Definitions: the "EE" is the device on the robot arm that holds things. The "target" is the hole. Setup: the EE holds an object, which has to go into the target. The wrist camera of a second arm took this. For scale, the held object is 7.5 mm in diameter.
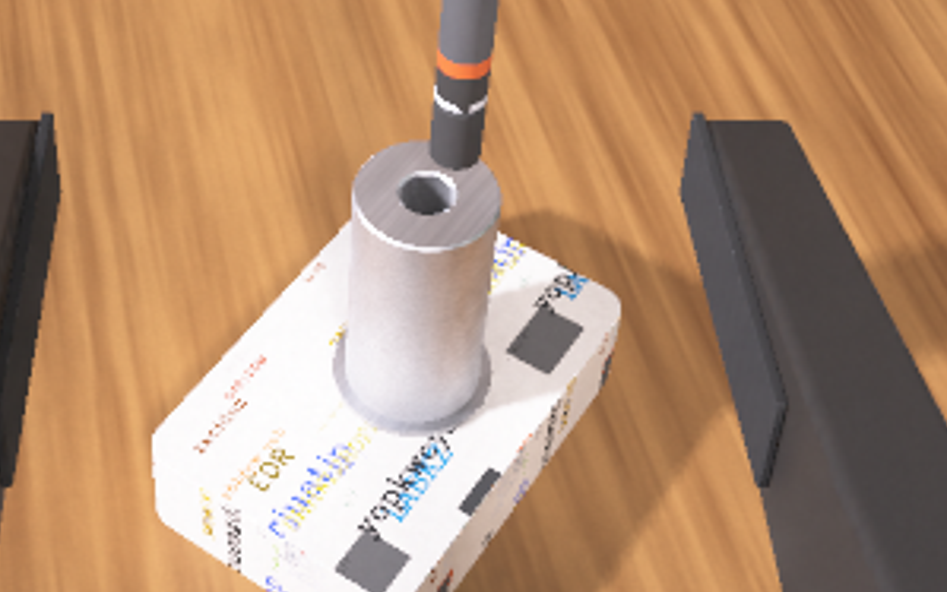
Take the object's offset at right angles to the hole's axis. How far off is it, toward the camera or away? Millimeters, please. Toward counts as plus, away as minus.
+1.1 mm
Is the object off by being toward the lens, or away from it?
Toward the lens, 1.1 mm.
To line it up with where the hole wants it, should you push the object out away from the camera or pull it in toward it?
Push out
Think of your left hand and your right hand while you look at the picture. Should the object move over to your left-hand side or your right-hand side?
It should move over to the left-hand side.
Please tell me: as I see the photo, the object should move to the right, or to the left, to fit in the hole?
To the left
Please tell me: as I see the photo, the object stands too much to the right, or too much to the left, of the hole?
Too much to the right
